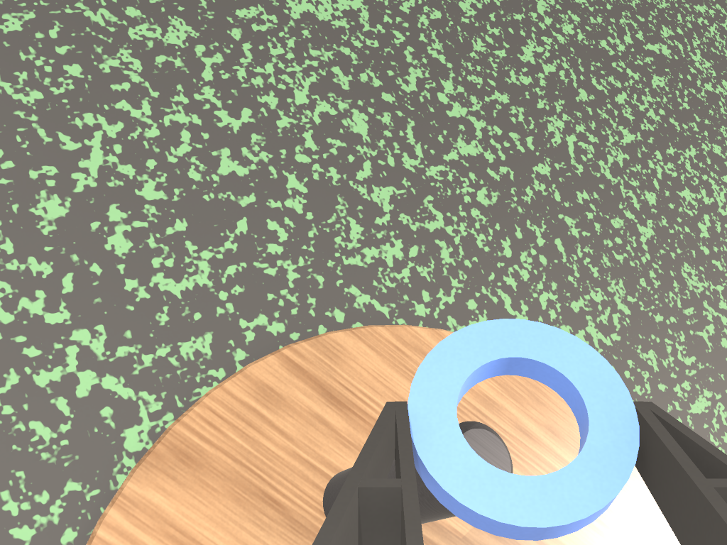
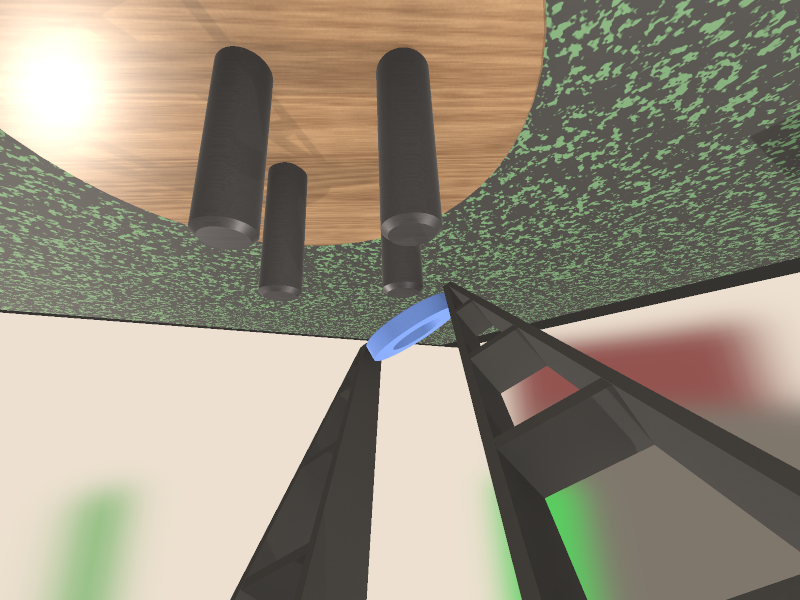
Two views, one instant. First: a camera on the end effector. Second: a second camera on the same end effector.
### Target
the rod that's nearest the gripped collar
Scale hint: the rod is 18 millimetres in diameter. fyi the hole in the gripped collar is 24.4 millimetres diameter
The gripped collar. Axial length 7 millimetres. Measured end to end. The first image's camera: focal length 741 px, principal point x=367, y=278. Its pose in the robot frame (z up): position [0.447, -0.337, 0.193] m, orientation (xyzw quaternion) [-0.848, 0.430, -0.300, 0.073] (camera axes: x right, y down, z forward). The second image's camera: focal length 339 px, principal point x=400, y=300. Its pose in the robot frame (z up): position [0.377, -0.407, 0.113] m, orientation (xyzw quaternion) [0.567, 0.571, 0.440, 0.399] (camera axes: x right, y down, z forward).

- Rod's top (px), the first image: x=482, y=462
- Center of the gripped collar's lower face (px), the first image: x=516, y=430
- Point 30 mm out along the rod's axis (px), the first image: x=583, y=430
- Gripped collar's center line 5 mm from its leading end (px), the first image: x=520, y=418
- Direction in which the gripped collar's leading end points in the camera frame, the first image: [0.00, 0.61, 0.79]
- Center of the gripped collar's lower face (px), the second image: x=408, y=321
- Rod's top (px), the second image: x=403, y=293
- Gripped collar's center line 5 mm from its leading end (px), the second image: x=414, y=330
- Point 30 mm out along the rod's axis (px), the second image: x=406, y=362
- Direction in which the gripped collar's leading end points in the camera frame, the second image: [-0.52, -0.81, 0.27]
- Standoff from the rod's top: 11.7 mm
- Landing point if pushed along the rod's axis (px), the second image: x=407, y=295
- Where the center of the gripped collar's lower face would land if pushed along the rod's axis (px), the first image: x=481, y=442
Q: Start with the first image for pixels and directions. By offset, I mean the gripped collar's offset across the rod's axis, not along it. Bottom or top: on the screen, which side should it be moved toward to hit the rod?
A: bottom
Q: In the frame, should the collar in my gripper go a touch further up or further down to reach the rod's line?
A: down
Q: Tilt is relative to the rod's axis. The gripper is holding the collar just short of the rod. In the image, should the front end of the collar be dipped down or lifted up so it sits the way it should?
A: up
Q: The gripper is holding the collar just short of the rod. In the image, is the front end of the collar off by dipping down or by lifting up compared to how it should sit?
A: down
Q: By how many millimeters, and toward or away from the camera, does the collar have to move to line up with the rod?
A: 1.5 mm toward the camera.
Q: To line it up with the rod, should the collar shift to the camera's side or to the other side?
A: the camera's side
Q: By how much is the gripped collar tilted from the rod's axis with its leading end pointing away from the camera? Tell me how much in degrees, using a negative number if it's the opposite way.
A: 21
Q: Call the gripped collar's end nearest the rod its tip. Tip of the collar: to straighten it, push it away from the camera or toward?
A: Toward
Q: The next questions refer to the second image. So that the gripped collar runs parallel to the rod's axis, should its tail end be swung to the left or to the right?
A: Left
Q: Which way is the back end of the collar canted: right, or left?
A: It's canted right.
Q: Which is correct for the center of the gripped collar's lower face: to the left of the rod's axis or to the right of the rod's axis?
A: Right
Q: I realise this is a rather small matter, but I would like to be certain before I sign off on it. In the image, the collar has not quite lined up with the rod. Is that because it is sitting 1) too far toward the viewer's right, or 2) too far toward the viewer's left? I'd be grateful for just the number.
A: 1
